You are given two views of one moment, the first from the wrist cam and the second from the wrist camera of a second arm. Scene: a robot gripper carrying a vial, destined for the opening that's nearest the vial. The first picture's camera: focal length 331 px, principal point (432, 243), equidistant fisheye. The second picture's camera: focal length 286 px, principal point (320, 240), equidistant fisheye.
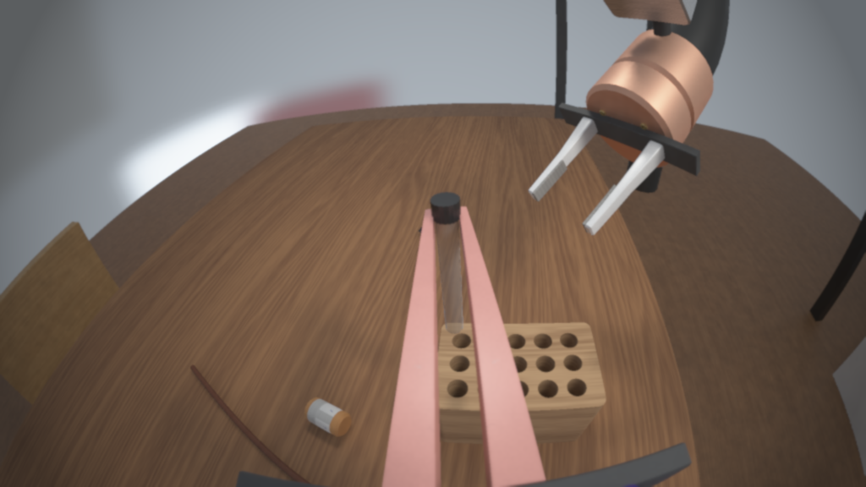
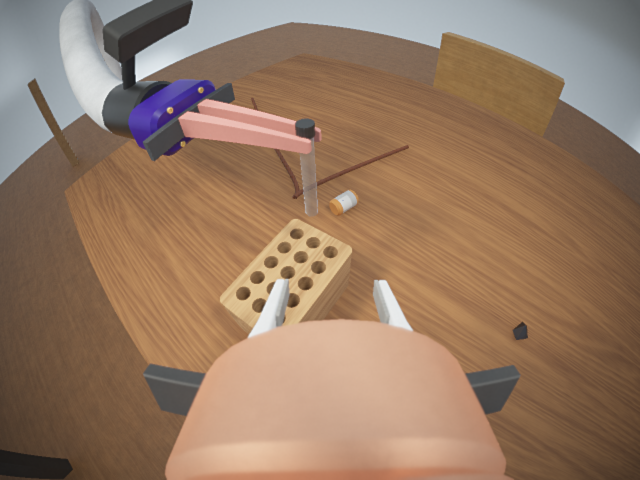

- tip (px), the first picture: (454, 327)
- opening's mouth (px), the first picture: (459, 363)
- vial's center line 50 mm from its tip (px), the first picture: (449, 257)
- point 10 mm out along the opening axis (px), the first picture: (459, 355)
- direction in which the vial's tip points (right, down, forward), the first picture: [0.09, 0.80, 0.60]
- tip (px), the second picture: (311, 212)
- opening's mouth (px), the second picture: (313, 242)
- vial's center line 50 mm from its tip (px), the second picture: (307, 161)
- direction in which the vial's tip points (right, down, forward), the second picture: [0.03, 0.60, 0.80]
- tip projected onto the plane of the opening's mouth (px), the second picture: (314, 241)
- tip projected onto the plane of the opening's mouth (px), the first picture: (456, 363)
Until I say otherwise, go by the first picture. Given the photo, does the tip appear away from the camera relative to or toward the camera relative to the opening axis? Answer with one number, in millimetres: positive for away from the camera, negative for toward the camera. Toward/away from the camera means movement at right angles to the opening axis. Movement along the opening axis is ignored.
-0.1
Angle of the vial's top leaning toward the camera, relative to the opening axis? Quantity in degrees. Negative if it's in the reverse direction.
0
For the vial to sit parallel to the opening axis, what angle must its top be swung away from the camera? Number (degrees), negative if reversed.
0
